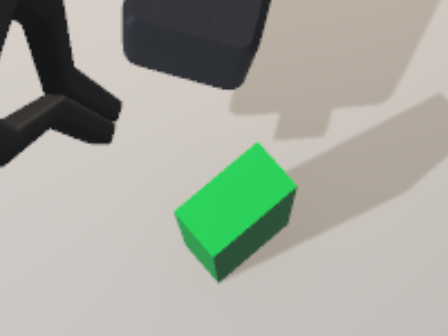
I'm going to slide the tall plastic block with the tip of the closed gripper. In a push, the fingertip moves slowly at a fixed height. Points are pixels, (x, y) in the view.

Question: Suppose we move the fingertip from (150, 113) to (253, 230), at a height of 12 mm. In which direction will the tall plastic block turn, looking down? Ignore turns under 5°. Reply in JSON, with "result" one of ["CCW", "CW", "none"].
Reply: {"result": "CW"}
